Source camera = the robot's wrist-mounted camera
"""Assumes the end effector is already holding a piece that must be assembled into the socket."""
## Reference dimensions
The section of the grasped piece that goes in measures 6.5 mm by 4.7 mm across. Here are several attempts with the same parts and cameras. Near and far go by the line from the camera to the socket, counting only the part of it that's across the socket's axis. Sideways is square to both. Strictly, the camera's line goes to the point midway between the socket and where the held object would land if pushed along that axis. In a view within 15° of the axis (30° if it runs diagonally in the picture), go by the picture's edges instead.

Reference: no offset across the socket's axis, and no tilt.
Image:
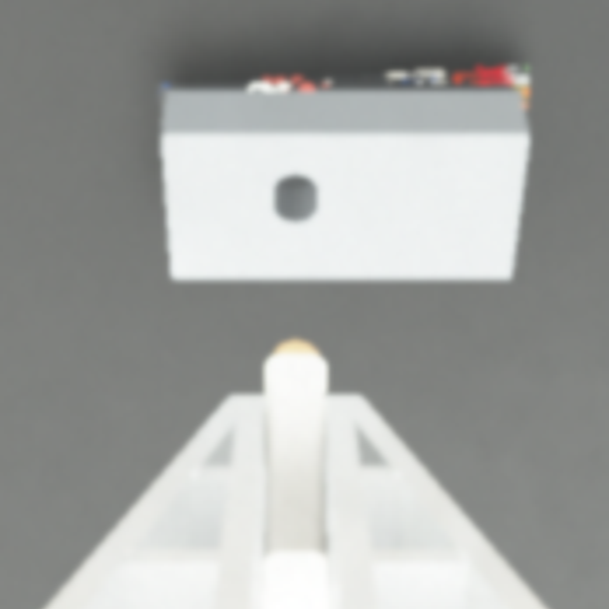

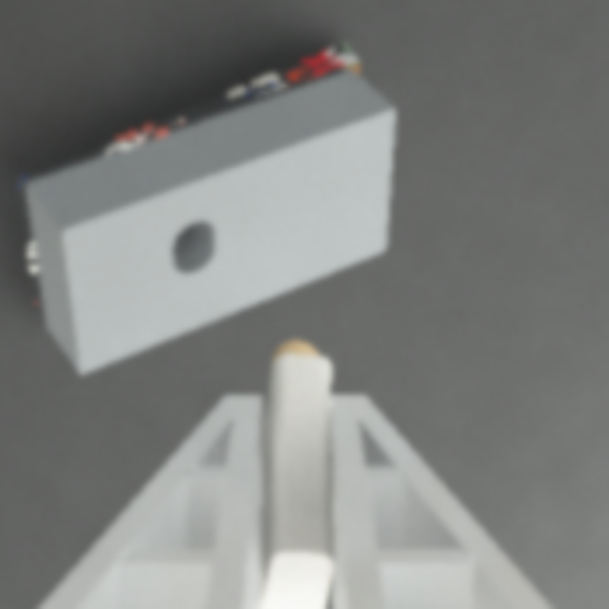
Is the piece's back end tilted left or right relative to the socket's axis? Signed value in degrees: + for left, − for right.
27
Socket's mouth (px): (194, 247)
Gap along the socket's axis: 20.9 mm

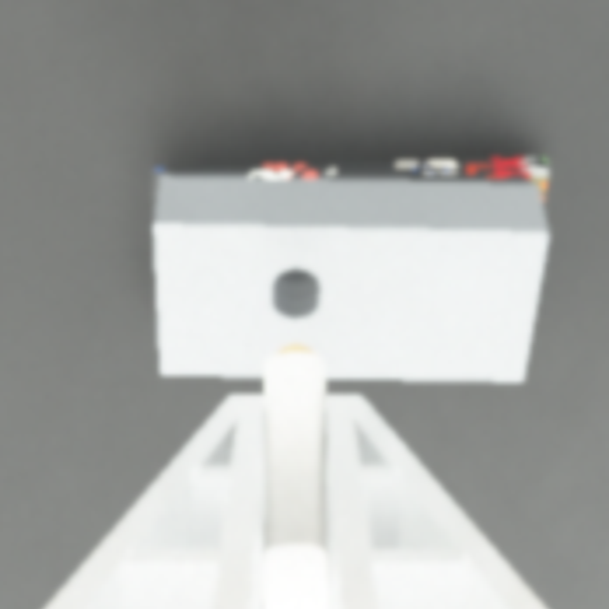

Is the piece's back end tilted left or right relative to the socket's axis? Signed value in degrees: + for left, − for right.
0
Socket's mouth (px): (296, 294)
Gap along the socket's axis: 11.6 mm

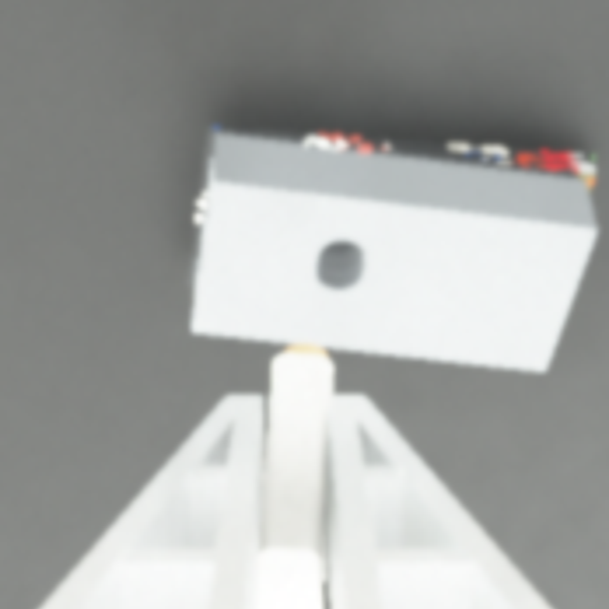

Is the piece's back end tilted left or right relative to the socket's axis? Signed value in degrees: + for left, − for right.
3
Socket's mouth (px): (340, 265)
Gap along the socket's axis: 14.5 mm

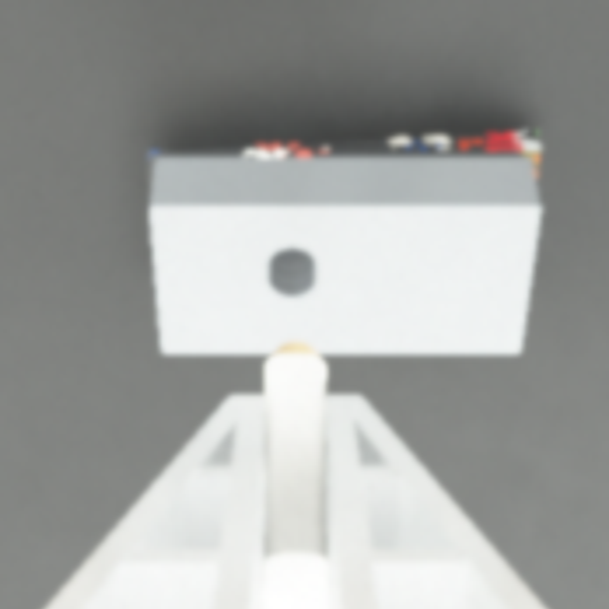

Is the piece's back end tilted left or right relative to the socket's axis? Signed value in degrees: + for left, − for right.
0
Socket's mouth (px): (292, 272)
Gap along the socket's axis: 14.9 mm

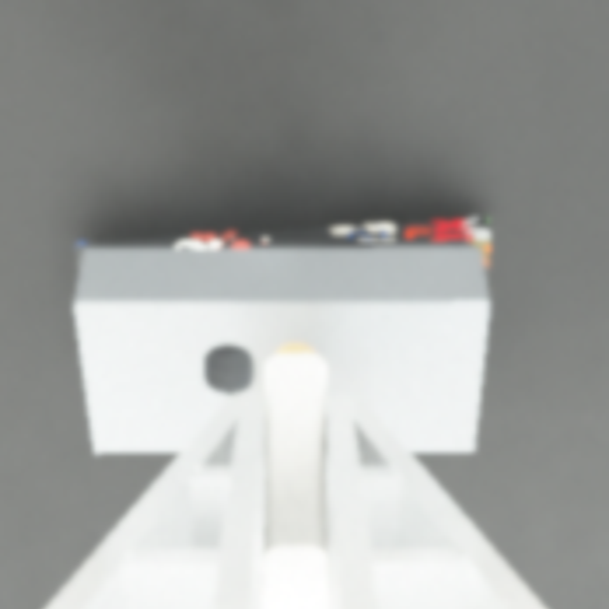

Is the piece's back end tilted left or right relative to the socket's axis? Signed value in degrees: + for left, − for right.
0
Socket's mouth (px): (228, 369)
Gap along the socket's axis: 0.1 mm

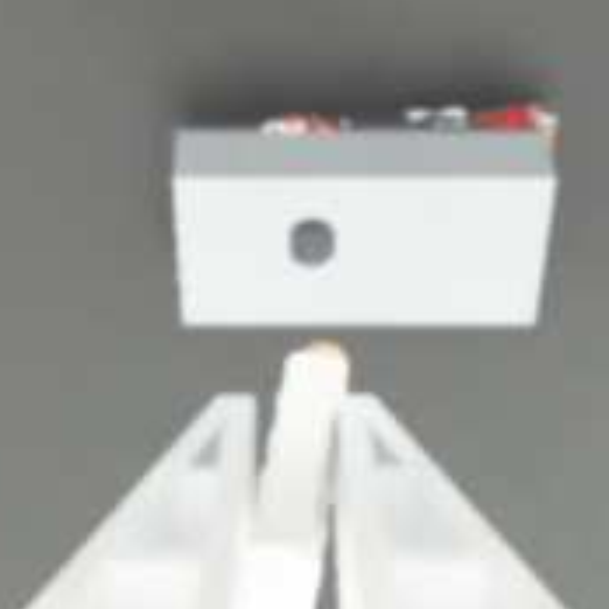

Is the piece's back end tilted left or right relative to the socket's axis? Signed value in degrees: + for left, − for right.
9
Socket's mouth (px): (312, 243)
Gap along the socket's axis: 20.3 mm

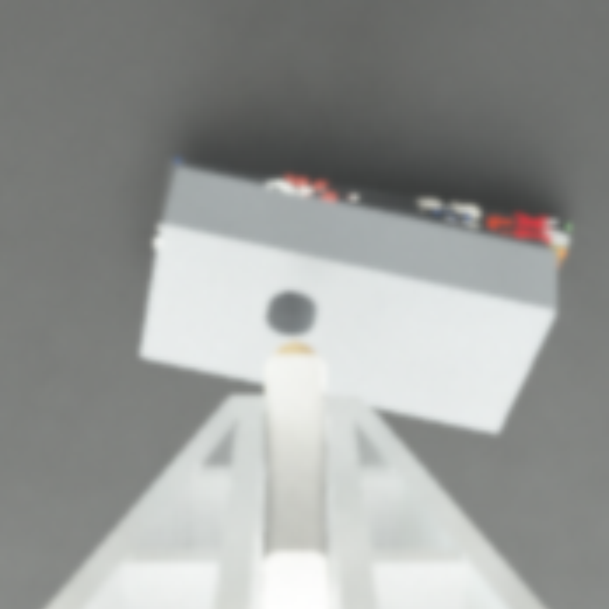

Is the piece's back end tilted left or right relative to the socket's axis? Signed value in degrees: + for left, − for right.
-6
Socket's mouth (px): (291, 314)
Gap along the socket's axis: 7.4 mm
